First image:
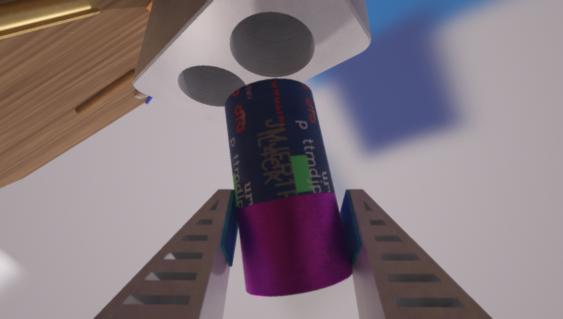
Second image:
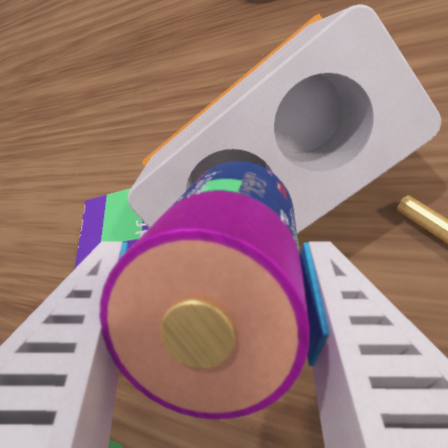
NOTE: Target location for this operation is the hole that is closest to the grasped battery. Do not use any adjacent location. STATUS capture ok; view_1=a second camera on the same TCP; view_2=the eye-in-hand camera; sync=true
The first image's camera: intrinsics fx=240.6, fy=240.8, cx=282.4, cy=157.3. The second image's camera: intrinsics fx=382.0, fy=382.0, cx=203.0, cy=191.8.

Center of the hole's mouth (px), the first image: [272, 49]
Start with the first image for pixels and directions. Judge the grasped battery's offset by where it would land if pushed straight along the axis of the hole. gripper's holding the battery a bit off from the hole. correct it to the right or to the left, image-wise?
to the right
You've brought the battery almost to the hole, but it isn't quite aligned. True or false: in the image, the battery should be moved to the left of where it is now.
False
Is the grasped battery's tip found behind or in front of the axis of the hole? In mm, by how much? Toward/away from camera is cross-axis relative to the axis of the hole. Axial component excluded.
Behind, 1.8 mm
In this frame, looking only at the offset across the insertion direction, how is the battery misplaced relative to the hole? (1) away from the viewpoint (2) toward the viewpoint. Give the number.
1
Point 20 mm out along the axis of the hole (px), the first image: [271, 92]
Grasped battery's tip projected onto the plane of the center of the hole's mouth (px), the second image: [234, 190]
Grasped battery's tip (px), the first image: [269, 103]
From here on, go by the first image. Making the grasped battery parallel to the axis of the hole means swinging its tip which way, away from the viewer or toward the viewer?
Away
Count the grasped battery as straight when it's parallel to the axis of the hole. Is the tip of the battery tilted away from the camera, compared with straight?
No
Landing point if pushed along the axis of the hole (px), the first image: [270, 53]
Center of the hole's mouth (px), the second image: [231, 194]
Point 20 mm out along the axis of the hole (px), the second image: [235, 214]
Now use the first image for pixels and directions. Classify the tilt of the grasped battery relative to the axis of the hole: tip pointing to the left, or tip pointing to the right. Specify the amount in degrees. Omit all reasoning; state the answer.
Left, 10°
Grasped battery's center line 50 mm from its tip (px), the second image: [210, 295]
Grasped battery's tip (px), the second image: [238, 214]
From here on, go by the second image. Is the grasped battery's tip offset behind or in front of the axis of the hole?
In front
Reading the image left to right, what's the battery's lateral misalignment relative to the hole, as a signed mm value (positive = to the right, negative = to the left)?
+1.2 mm
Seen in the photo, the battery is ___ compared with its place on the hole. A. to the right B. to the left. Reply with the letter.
A
